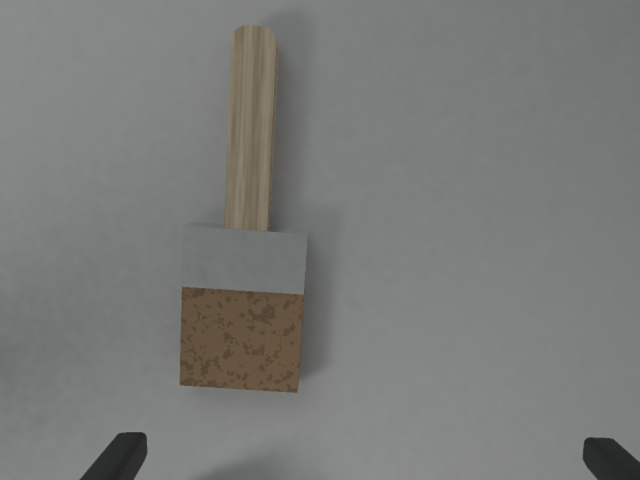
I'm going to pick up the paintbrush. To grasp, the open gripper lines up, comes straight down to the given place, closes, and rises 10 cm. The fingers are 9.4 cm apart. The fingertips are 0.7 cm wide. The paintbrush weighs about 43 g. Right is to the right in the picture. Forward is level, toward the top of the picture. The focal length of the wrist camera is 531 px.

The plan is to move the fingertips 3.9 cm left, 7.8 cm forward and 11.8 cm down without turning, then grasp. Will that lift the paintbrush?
Yes
